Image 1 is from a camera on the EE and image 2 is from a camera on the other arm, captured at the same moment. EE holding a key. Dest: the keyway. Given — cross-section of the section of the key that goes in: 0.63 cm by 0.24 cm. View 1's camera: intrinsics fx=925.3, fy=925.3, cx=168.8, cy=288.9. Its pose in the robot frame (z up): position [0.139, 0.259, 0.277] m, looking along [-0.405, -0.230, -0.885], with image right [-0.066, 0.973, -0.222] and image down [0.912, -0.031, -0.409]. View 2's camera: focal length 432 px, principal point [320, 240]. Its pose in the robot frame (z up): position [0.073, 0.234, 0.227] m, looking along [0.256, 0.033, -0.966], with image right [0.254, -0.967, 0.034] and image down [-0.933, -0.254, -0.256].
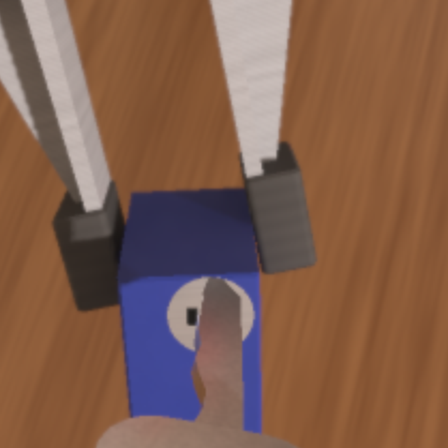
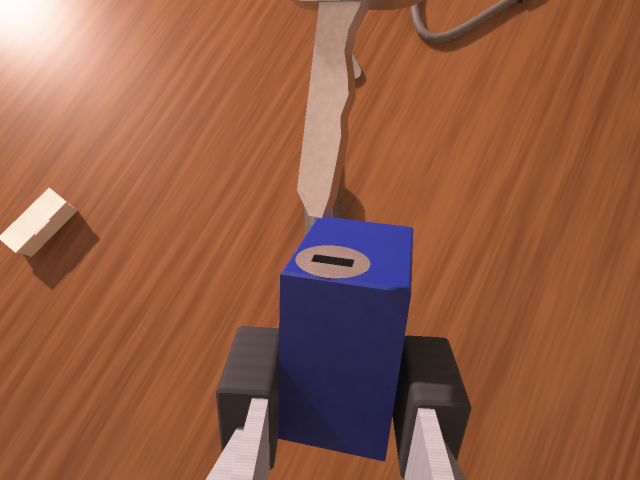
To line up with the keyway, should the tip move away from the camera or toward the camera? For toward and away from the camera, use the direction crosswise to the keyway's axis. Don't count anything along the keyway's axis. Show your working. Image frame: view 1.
View 1: tip at [214, 285], keyway at [210, 316]
View 2: tip at [319, 216], keyway at [332, 260]
Let g be the gap along the axis, d the offset away from view 1's camera, and s the offset to the right in view 1
s ≈ 0.7 mm
In view 1 it looks -3.9 mm out along the axis: 0.47 g + 0.88 d = -3.9
In view 2 it looks 5.8 mm out along the axis: 0.9 g + 0.43 d + 0.06 s = 5.8
Solving: g = 11.4 mm, d = -10.5 mm
So: Away
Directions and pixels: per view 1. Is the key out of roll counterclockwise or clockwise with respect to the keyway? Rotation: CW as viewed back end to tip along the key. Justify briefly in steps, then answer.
Across its tip, its midline runs from [206, 283] to [221, 286]
Matched to the keyway, that would run from [206, 285] to [221, 285]
So it's rolled about 15° clockwise
So: Clockwise
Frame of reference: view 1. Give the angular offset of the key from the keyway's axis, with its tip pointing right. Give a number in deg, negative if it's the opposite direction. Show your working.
Tip at [214, 285]
20 mm back along its center line: [212, 397]
If it were straight, that would be at [218, 368]
The difference has a component of 7.1 px left
At about 9.23 px/mm, that's 7.1 / 9.23 = 0.8 mm
Its back end leans asin(0.8 / 20) = 2° that way, so its tip points right
So: +2
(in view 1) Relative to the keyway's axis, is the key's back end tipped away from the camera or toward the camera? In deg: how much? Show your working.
Tip at [214, 285]
20 mm back along its center line: [212, 397]
If it were straight, that would be at [218, 368]
The difference has a component of 31.0 px away from the camera
At about 7.83 px/mm, that's 31.0 / 7.83 = 4.0 mm
Its back end leans asin(4.0 / 20) = 12° that way, so its tip points toward the camera
So: Away, 12°
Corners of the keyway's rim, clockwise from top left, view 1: [186, 307], [234, 305], [234, 324], [187, 326]
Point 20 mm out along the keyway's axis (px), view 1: [213, 392]
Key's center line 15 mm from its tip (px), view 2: [334, 98]
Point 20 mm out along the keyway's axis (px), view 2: [341, 137]
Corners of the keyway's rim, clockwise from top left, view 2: [314, 254], [354, 259], [352, 267], [310, 261]
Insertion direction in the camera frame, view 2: [-0.05, 0.92, 0.39]
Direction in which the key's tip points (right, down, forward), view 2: [-0.13, 0.97, 0.21]
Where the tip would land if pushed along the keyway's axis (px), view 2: [315, 290]
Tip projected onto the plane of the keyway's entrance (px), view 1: [212, 248]
